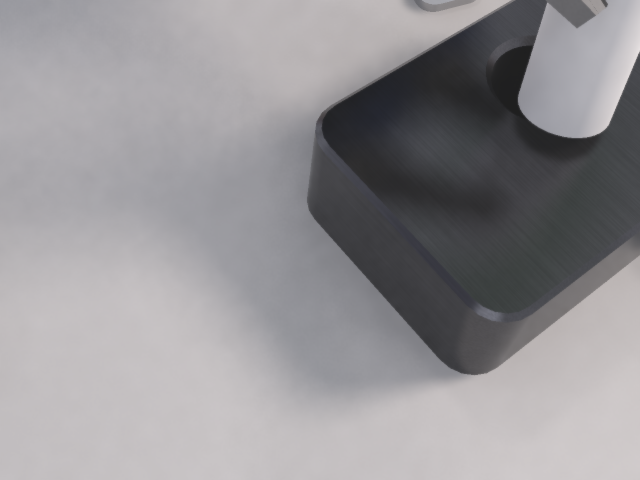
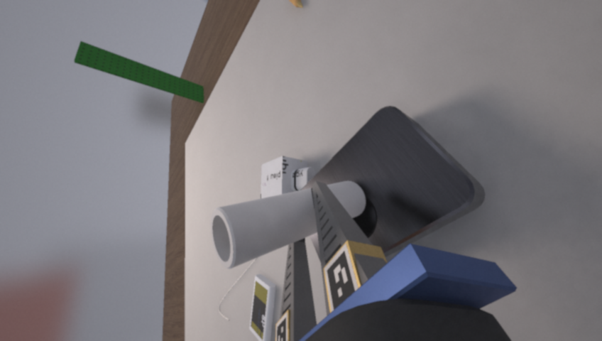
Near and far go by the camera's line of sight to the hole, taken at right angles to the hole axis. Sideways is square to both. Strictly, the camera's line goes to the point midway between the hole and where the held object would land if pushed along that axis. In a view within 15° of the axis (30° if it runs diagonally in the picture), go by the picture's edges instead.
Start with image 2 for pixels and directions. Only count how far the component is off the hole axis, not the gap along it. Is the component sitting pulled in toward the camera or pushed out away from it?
Pushed out away from the camera, 2.1 mm.
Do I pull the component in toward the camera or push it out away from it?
Pull it in toward the camera, 2.1 mm.
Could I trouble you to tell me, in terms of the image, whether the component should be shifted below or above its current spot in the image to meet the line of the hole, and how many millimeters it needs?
Below, 12.2 mm
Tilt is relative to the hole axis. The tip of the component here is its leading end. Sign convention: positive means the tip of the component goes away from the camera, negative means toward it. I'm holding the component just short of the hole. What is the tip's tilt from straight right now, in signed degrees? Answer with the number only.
-2
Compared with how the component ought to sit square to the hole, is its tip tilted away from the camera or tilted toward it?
Toward it
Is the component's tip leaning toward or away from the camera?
It's leaning toward the camera.
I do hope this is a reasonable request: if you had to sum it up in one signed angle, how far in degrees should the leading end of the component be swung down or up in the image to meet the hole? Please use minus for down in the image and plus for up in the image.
-12°
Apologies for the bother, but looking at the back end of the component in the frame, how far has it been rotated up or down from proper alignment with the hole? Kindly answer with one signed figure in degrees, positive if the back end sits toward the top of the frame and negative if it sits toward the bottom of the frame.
-12°
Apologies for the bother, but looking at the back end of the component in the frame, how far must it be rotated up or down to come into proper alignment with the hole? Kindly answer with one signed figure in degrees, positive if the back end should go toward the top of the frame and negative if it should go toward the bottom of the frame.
+12°
